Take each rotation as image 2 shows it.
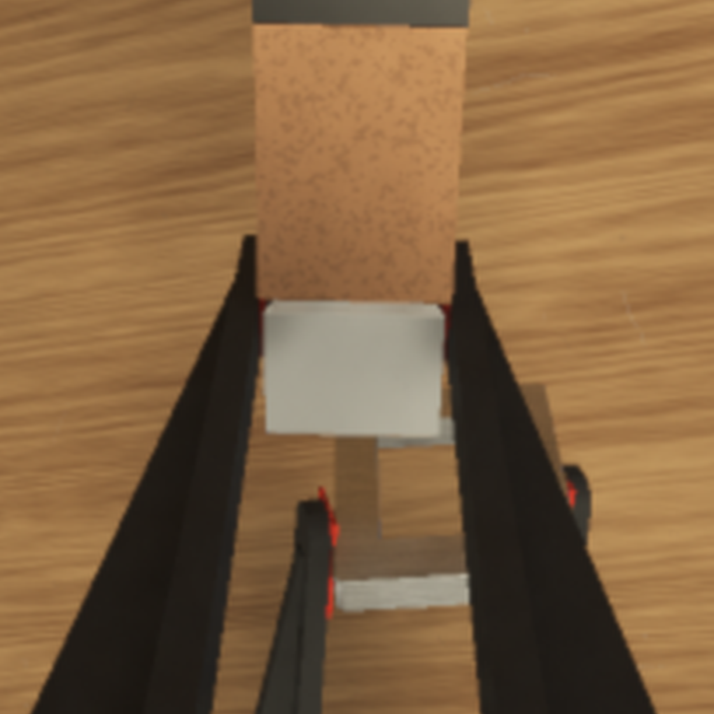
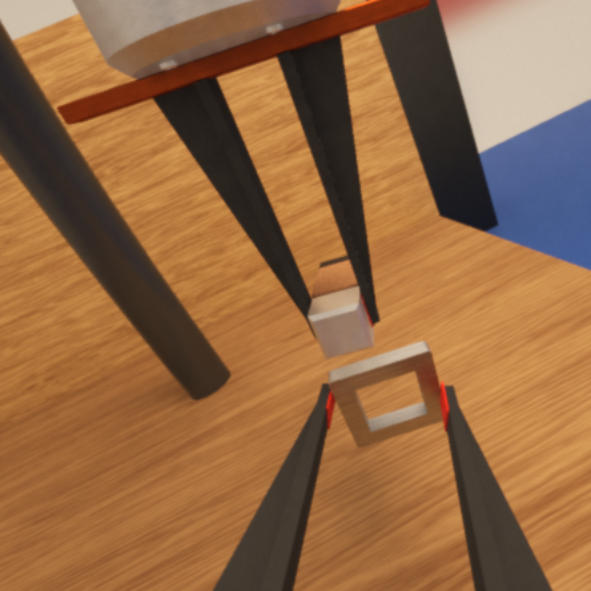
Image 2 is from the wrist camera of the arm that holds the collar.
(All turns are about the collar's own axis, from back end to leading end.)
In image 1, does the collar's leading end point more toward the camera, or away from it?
toward
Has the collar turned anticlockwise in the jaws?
yes
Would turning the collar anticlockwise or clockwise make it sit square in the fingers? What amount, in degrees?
15° clockwise
